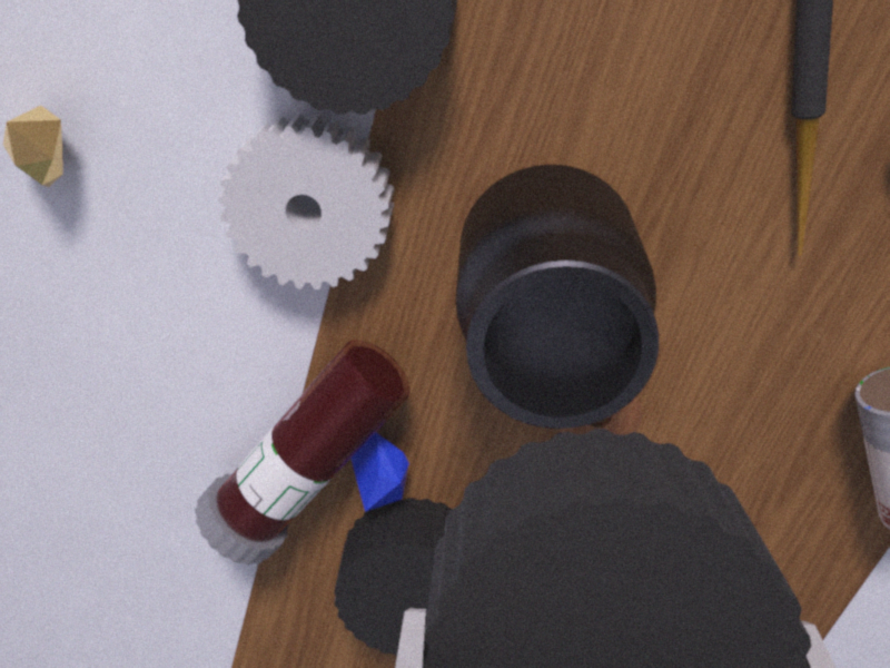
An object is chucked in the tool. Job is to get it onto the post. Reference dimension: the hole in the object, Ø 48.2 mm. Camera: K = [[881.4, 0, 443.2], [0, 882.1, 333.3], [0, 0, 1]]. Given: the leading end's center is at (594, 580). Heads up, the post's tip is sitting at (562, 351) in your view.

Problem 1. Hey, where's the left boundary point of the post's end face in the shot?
(471, 363)
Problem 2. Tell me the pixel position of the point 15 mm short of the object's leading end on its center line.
(606, 634)
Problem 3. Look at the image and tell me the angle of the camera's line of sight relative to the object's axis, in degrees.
32°
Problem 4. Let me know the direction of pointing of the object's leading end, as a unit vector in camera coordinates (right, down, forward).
[0.06, -0.27, 0.96]
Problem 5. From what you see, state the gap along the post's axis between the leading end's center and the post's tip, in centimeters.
7.57 cm
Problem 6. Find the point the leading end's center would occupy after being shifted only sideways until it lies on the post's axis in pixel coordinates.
(594, 575)
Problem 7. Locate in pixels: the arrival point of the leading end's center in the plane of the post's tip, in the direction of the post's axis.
(562, 354)
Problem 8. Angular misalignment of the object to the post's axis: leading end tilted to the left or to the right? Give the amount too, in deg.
Left, 2°
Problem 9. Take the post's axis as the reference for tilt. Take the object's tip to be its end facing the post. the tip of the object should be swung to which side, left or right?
right
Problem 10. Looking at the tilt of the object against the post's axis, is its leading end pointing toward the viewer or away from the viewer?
Away
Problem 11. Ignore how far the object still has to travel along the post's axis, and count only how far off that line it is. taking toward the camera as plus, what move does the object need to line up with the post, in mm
+1.0 mm
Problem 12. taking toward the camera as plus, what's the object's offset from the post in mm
-1.0 mm
